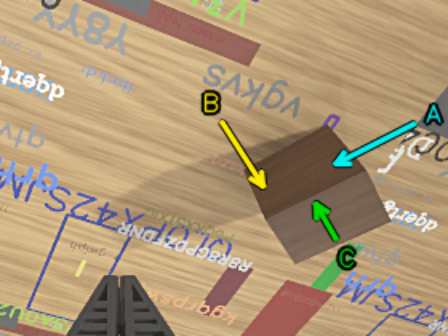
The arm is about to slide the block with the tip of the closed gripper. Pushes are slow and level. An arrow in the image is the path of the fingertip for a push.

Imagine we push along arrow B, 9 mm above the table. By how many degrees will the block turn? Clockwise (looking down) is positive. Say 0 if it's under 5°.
-43
